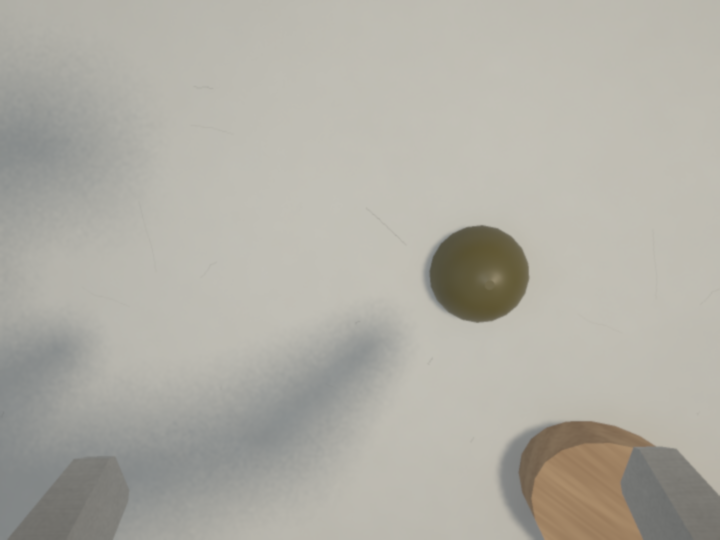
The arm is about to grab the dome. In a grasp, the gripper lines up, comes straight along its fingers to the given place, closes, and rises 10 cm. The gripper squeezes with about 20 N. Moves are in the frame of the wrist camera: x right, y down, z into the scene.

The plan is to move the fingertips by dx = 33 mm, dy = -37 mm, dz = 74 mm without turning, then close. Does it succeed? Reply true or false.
false

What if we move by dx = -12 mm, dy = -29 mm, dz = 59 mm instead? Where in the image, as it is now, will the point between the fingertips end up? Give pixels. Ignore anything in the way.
[330, 311]

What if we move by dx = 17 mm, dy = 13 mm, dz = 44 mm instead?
[426, 457]

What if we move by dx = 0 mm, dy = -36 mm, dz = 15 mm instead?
[371, 294]

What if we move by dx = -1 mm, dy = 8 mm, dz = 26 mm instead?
[367, 459]

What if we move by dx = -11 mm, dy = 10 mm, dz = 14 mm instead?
[322, 487]

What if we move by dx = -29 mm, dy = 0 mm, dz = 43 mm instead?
[269, 412]
